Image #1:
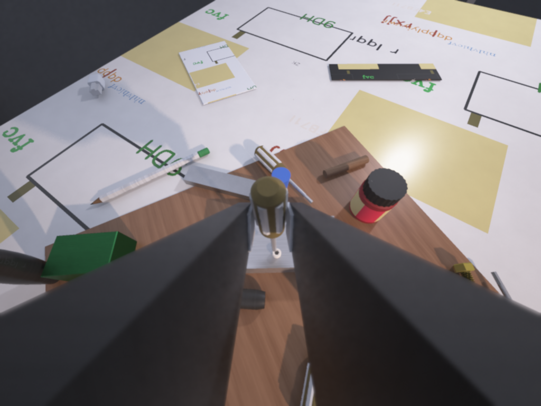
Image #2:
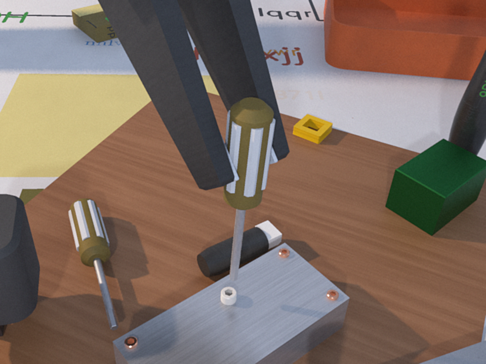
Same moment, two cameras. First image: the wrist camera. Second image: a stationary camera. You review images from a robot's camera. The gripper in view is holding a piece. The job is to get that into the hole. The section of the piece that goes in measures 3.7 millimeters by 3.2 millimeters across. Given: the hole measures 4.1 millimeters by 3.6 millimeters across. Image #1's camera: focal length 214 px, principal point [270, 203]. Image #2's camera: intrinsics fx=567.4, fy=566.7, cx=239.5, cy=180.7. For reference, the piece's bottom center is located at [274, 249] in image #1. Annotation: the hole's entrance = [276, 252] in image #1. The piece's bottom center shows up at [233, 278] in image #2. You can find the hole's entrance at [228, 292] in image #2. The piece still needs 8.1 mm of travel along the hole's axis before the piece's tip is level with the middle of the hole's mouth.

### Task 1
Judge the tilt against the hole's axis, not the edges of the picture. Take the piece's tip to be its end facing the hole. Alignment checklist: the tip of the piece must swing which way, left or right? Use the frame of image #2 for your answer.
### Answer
right
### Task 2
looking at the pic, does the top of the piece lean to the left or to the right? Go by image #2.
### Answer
right
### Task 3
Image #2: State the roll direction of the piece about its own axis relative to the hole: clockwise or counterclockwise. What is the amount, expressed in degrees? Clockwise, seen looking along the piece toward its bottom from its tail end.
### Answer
Hard to tell from this view: somewhere between 16° clockwise and 20° counterclockwise. I'd look again from closer, or from another side.
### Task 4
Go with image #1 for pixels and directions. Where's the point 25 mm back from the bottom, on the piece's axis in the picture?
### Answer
[273, 238]
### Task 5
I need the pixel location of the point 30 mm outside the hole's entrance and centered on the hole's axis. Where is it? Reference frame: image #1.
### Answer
[277, 241]
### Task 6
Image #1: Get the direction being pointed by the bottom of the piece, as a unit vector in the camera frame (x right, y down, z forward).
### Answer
[0.04, 0.48, 0.88]
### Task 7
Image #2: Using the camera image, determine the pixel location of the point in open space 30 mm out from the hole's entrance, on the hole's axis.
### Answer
[231, 244]
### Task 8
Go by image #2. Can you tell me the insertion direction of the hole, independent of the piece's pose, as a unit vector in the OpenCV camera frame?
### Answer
[-0.04, 0.78, 0.63]
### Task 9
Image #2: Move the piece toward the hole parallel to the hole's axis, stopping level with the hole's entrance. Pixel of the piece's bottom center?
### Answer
[232, 290]
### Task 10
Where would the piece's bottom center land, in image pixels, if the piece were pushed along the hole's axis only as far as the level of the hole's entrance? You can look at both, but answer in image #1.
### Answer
[274, 252]
